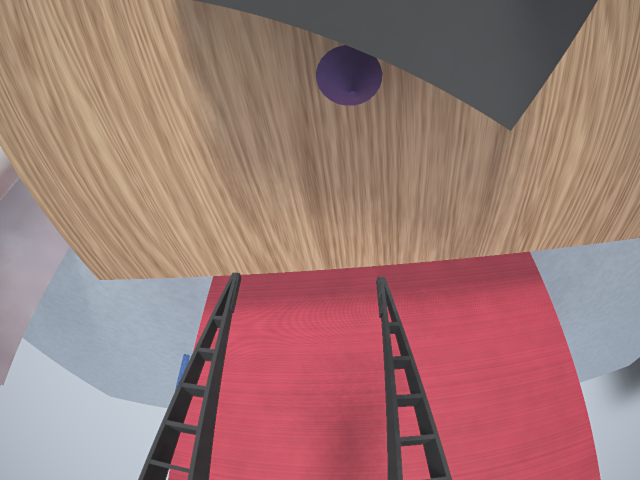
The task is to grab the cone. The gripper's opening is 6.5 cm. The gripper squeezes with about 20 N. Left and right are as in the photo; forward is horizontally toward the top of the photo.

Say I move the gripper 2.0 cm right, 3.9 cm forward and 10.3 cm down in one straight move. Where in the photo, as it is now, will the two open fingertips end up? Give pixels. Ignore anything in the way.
[296, 108] and [397, 112]

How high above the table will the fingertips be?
1.6 cm

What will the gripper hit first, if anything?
Nothing

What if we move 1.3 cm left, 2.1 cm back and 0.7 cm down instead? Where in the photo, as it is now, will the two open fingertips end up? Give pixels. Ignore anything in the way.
[227, 287] and [346, 291]

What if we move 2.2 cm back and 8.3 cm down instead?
[269, 200] and [361, 202]
